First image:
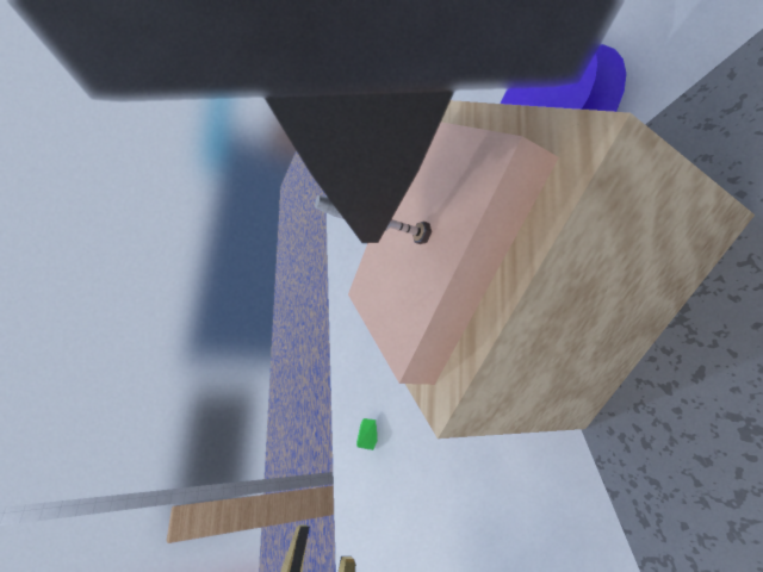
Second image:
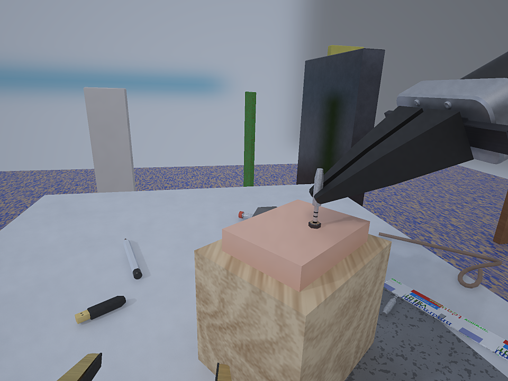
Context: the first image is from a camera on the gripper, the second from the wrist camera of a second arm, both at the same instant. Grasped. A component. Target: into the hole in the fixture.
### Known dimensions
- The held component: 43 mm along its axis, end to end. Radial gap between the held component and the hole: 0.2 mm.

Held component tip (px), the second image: [315, 221]
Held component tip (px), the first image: [416, 231]
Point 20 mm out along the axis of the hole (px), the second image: [317, 198]
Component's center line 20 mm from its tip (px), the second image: [317, 197]
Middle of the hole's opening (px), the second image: [314, 222]
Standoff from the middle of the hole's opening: 1.0 mm
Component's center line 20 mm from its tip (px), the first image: [374, 218]
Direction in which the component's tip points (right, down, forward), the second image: [-0.03, 0.95, 0.31]
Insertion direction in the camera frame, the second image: [-0.03, 0.95, 0.31]
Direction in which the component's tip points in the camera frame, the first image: [0.86, 0.16, 0.49]
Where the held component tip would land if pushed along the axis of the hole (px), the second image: [314, 222]
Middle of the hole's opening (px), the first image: [418, 231]
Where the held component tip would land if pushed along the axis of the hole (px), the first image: [418, 231]
